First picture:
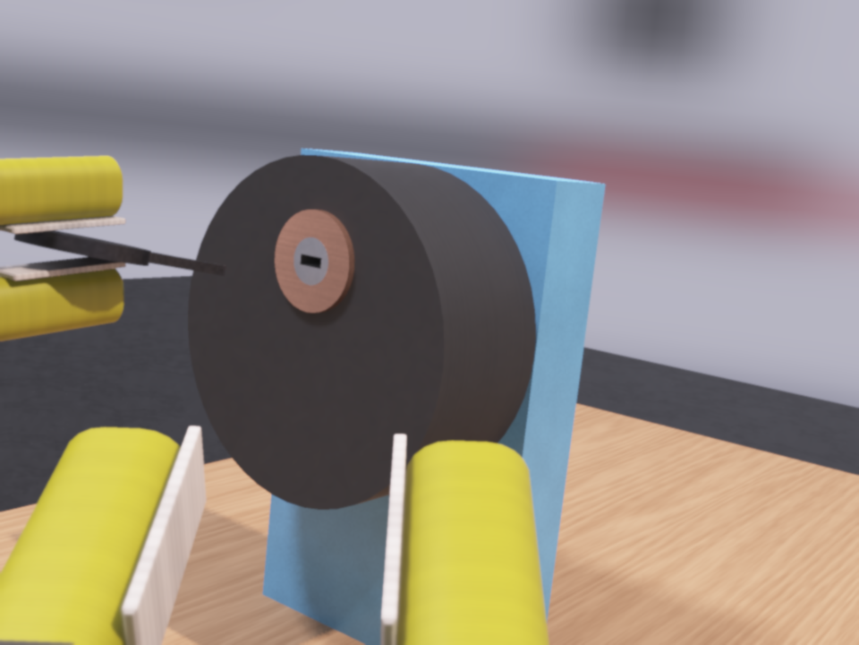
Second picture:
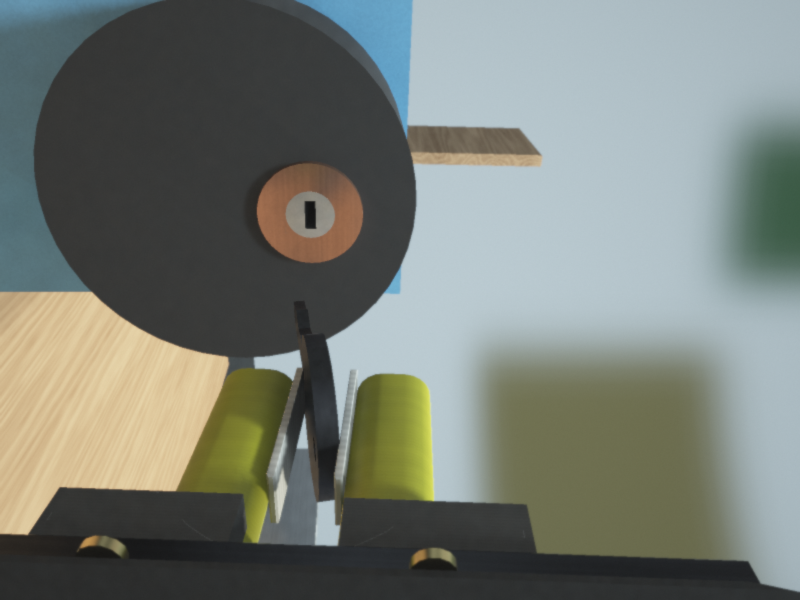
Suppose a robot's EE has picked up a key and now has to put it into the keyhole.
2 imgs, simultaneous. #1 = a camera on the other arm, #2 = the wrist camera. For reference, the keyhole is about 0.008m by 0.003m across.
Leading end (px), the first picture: [222, 270]
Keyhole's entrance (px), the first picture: [310, 261]
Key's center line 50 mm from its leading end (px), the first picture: [45, 238]
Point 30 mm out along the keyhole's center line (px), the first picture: [229, 263]
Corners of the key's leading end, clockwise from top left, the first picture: [220, 264], [226, 266], [224, 275], [218, 274]
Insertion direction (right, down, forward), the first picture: [0.61, -0.06, 0.79]
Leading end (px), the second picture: [299, 305]
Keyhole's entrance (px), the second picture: [310, 215]
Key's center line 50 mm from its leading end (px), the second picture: [326, 452]
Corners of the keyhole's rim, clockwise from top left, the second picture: [304, 201], [315, 201], [316, 228], [305, 228]
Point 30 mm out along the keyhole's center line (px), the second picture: [302, 260]
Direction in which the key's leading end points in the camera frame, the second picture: [-0.23, -0.47, 0.85]
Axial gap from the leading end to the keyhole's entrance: 0.039 m
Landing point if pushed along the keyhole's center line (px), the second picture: [309, 239]
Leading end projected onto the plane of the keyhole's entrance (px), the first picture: [329, 266]
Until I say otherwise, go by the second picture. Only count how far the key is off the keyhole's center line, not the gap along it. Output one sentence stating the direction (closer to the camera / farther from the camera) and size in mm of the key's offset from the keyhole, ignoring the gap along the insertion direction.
The key is 7 mm farther from the camera.
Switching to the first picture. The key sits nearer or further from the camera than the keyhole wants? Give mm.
Nearer, 7 mm.
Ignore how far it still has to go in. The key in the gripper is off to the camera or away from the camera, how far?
To the camera, 7 mm.
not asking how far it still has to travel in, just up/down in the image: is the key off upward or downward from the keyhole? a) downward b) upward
a
